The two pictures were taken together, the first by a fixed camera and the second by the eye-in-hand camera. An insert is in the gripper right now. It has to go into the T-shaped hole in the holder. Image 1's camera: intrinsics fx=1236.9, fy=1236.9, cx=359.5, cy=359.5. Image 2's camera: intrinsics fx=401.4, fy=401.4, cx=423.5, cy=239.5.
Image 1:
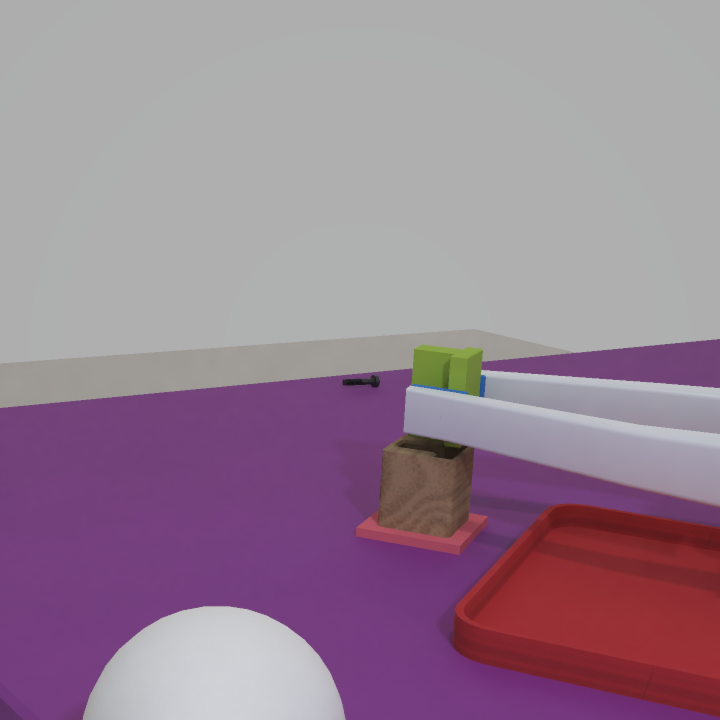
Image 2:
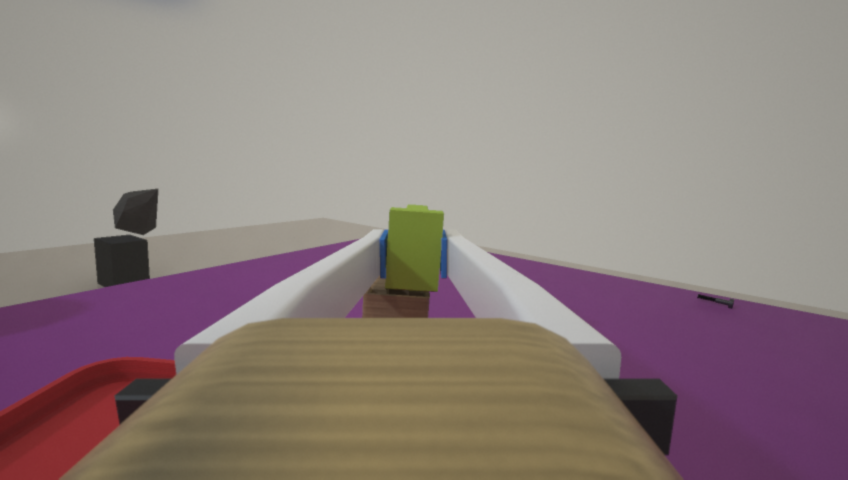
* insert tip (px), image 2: (412, 282)
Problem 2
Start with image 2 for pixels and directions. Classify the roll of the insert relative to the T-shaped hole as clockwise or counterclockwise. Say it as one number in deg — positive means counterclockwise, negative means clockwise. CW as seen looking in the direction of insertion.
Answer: 0
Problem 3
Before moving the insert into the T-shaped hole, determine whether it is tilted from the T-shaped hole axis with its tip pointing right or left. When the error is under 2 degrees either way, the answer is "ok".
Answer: ok
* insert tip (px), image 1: (439, 438)
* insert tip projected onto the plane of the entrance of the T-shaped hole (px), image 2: (411, 288)
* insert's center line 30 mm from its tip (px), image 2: (416, 219)
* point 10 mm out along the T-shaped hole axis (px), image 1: (431, 422)
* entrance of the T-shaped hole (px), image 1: (429, 447)
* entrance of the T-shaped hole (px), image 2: (398, 285)
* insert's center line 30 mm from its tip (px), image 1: (445, 363)
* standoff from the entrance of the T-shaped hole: 2.6 mm
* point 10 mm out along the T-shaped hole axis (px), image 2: (399, 265)
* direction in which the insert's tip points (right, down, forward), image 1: [-0.06, 0.98, 0.18]
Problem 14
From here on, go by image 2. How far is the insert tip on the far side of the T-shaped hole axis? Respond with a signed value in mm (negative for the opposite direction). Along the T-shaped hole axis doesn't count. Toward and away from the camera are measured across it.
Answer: -2.3
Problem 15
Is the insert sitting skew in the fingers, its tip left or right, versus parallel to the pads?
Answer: left
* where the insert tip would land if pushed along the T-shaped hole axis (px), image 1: (439, 444)
